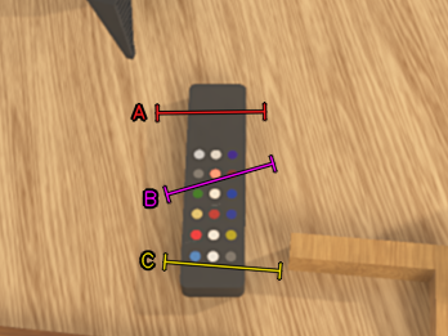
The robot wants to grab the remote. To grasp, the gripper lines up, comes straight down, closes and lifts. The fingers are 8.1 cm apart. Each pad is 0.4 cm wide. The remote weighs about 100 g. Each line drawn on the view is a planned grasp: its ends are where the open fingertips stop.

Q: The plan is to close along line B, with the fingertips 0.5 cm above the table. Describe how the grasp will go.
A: It's held firmly, and lifts cleanly.
